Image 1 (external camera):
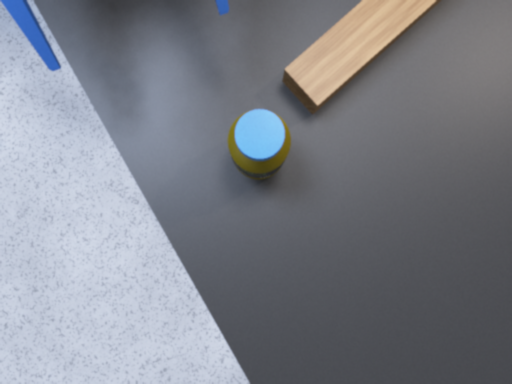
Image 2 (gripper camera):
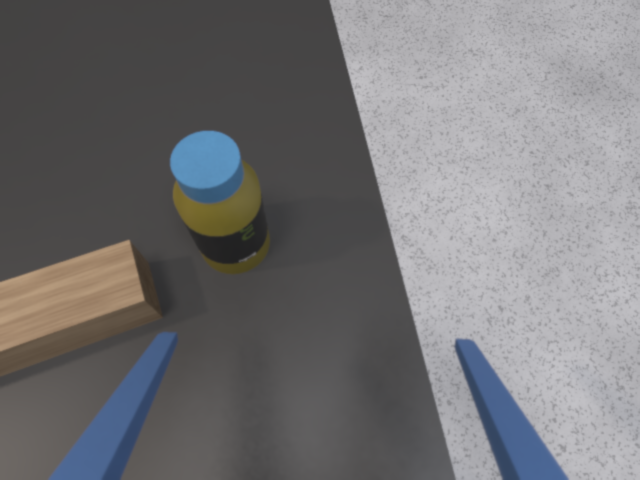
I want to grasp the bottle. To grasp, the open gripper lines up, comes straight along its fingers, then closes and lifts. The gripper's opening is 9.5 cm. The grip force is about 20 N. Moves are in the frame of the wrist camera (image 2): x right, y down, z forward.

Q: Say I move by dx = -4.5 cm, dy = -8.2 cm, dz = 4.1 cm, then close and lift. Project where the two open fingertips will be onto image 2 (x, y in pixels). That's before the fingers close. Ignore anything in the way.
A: (100, 125) and (321, 130)

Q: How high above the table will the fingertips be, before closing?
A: 7.7 cm

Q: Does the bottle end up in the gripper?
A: No

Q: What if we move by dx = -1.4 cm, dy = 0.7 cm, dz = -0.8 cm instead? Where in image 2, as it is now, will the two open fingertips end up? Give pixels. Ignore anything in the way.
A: (126, 362) and (419, 369)

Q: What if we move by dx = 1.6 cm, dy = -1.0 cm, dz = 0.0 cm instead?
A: (224, 306) and (501, 313)

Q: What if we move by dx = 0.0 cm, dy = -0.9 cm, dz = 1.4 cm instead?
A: (188, 304) and (444, 309)

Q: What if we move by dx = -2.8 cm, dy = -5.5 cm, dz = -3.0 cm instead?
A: (41, 159) and (383, 167)

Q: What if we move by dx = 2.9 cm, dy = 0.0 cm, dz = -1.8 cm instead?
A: (256, 348) and (568, 355)

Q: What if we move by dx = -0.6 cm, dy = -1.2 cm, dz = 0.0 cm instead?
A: (160, 300) and (438, 306)

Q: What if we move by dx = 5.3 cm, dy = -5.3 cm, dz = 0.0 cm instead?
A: (332, 181) and (609, 188)
